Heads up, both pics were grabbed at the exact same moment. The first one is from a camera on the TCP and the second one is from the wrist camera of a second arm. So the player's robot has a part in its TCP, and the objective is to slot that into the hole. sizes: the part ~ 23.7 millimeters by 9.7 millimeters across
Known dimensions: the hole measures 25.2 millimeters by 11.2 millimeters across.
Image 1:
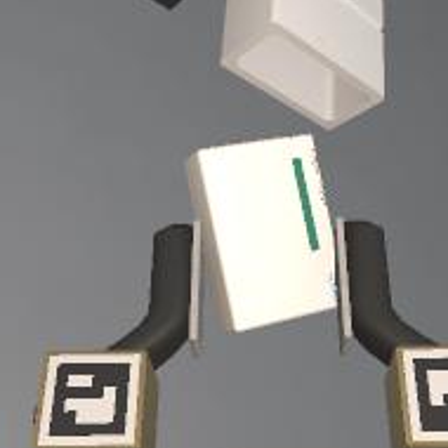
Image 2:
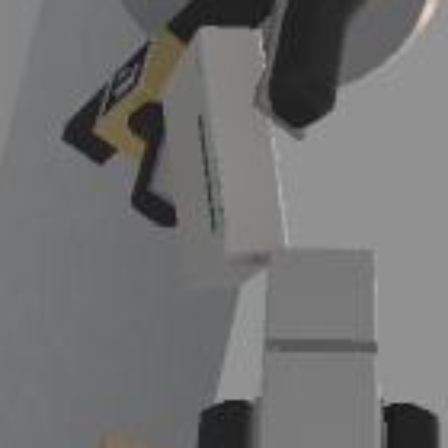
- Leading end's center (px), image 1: (247, 146)
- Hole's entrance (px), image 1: (304, 80)
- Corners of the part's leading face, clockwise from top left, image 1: (184, 159), (199, 149), (309, 133), (290, 143)
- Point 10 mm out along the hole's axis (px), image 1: (302, 125)
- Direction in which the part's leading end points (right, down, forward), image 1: [-0.21, -0.98, 0.00]
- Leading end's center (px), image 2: (234, 272)
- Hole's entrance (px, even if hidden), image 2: (321, 313)
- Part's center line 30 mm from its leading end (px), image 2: (210, 82)
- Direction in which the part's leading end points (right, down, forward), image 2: [0.13, 0.99, -0.02]
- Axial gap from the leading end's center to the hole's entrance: 8.6 mm
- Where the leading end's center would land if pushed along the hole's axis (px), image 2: (231, 317)
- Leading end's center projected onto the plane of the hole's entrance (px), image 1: (250, 109)
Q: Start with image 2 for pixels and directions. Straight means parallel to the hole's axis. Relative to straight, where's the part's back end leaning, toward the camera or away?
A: It's leaning toward the camera.
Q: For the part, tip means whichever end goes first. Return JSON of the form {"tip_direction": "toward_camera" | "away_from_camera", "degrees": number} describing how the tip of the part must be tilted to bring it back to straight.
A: {"tip_direction": "toward_camera", "degrees": 28.2}
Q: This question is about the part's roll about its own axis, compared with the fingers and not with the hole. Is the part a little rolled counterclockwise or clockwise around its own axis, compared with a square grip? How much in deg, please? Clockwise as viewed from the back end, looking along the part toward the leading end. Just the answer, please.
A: Clockwise, 23.9°
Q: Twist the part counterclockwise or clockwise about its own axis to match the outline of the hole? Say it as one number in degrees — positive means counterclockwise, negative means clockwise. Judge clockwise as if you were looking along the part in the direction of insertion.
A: -20.7
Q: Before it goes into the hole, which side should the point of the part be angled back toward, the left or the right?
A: It should be angled back toward the left.
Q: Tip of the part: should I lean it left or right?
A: Left.
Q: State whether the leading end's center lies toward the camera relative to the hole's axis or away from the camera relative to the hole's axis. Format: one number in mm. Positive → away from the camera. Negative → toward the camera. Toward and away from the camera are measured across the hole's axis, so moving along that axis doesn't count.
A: 2.1
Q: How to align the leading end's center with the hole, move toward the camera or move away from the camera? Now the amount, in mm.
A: Toward, 2.1 mm
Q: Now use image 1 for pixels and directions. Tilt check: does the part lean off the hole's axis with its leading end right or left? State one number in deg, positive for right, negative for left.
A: -15.2
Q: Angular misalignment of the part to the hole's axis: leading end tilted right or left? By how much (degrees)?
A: Left, 15.2°
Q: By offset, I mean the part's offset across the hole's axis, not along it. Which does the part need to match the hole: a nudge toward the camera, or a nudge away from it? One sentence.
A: It needs a nudge toward the camera.
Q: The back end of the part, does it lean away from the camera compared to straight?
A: Yes
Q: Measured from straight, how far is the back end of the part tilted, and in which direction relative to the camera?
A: 25.9°, away from the camera
